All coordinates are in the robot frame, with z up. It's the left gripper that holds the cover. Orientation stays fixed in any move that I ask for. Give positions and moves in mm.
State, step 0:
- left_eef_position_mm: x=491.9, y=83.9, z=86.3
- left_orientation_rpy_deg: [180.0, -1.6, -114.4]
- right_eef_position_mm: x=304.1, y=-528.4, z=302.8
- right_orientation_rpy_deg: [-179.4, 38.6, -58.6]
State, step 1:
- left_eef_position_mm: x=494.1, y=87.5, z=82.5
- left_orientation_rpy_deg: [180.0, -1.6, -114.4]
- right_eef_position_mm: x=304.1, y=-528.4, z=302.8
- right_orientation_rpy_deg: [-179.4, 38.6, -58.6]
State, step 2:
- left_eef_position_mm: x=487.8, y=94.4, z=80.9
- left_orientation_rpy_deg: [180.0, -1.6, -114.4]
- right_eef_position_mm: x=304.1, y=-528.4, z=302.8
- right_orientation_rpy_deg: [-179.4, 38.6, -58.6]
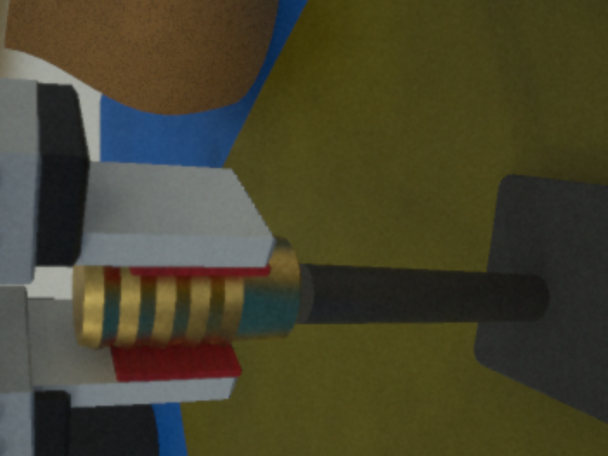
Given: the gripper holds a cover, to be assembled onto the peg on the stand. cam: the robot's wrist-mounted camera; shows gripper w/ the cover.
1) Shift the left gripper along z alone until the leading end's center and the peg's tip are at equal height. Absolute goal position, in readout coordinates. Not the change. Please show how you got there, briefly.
Now at x=487.8, y=94.4, z=80.9
Move by x=0.0, y=0.0, z=-6.9
x: 487.8 + 0.0 = 487.8
y: 94.4 + 0.0 = 94.4
z: 80.9 - 6.9 = 74.0
=> x=487.8, y=94.4, z=74.0
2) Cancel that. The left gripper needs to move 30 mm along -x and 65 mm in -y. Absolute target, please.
x=457.8, y=29.4, z=80.9
